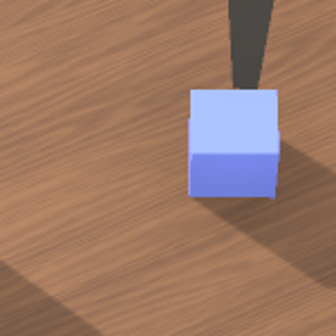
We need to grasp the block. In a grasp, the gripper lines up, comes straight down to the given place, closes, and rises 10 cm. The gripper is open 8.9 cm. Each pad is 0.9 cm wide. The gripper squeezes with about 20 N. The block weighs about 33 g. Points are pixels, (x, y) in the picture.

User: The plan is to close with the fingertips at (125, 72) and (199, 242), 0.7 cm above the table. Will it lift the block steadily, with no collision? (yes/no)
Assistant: no
